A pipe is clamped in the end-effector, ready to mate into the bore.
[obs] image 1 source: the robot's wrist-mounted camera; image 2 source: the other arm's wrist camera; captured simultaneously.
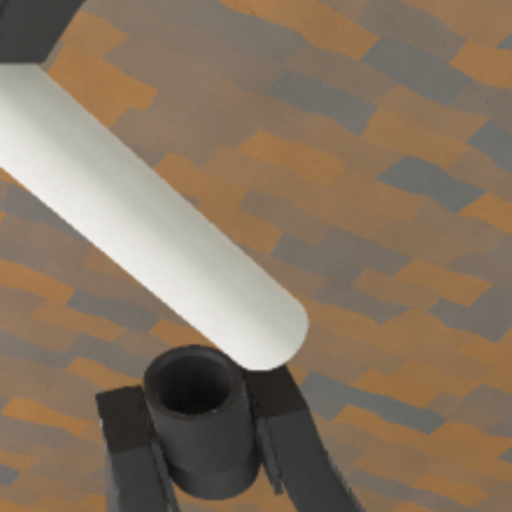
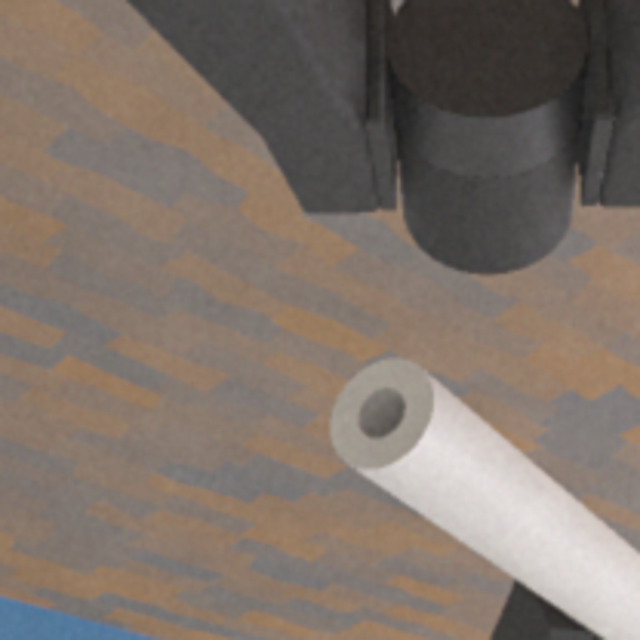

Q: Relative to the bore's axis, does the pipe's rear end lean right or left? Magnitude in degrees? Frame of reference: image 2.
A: 27° right
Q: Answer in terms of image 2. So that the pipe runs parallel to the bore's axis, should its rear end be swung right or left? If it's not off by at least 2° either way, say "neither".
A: left
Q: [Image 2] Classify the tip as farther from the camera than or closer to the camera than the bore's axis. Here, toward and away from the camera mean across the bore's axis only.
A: closer
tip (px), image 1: [267, 332]
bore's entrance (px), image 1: [191, 381]
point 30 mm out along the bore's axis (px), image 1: [167, 288]
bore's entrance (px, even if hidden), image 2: [487, 203]
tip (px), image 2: [381, 413]
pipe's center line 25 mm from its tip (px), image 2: [465, 477]
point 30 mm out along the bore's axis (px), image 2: [488, 325]
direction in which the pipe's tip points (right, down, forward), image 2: [-0.47, -0.44, -0.77]
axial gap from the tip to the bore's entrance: 27 mm
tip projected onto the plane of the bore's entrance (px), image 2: [365, 309]
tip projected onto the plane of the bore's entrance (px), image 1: [284, 419]
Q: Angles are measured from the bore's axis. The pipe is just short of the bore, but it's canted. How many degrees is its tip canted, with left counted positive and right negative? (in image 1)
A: -26°
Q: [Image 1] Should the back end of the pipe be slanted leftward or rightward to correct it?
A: It should be slanted rightward.
